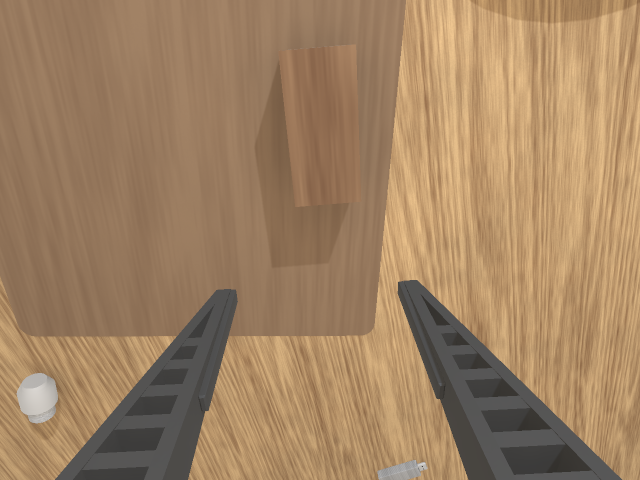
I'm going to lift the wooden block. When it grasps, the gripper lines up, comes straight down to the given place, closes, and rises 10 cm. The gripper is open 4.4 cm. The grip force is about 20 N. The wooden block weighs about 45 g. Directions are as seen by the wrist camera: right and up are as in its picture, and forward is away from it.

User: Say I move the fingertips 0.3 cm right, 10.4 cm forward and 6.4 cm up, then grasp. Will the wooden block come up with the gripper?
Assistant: Yes

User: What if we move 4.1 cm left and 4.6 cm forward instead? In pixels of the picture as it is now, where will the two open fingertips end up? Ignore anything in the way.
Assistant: [154, 279] and [269, 273]

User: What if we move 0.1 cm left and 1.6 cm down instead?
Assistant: [232, 355] and [393, 347]
